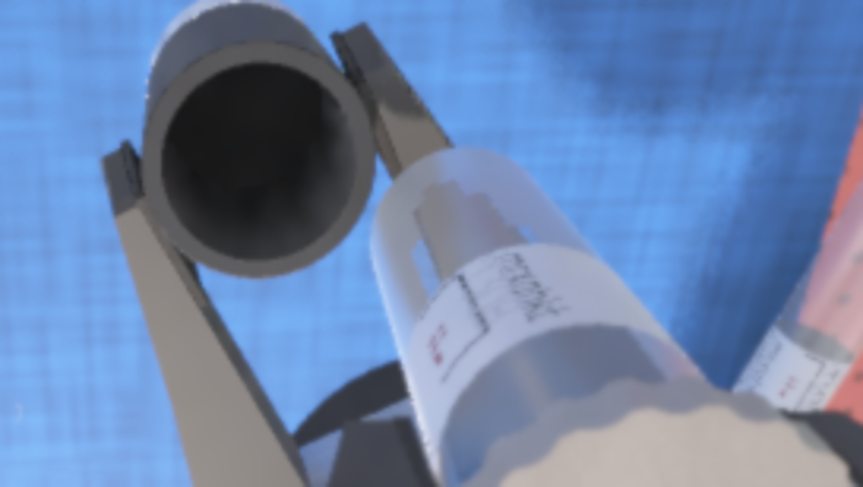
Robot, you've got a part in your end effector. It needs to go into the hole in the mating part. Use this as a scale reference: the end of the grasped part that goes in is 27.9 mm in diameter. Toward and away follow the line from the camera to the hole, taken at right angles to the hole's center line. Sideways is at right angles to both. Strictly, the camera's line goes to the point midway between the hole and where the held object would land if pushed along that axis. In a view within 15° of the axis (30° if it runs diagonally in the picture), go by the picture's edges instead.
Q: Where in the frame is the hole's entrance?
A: [259, 164]
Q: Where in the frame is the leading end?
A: [459, 236]
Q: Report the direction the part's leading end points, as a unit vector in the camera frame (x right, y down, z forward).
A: [0.03, -0.45, 0.89]
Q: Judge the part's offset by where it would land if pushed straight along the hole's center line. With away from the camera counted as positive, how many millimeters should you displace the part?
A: -25 mm
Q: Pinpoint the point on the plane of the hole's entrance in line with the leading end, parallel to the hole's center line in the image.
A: [456, 232]
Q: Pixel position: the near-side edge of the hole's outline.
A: [209, 76]
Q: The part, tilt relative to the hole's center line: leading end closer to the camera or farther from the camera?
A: farther
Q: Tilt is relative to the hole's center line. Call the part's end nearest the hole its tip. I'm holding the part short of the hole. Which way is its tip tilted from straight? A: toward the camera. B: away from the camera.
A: B
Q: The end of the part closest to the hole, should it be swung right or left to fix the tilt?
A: It should be swung left.
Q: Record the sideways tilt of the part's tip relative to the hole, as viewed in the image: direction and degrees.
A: Right, 2.6°
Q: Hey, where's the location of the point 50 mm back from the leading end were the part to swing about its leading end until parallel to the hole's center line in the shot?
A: [537, 343]
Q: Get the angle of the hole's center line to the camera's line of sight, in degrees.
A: 12.5 deg
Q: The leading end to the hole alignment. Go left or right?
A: left
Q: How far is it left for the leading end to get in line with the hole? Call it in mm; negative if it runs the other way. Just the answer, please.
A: +22
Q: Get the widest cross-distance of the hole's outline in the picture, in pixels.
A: 200 px
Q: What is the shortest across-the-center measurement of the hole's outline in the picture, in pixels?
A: 194 px
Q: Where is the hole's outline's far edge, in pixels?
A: [305, 247]
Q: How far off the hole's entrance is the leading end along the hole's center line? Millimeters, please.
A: Can't tell exactly when looking along the axis: probably 0 to 7 mm. A side view would help.
